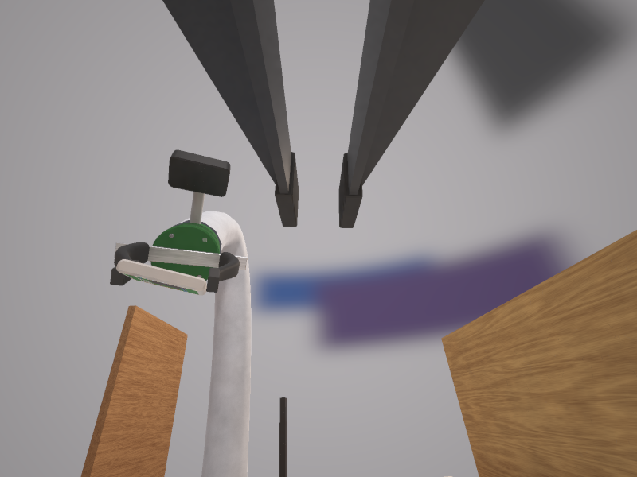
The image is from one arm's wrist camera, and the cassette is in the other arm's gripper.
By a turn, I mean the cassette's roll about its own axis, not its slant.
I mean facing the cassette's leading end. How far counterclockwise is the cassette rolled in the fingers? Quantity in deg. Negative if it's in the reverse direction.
-10

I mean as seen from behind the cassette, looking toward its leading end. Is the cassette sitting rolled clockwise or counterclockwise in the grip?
counterclockwise
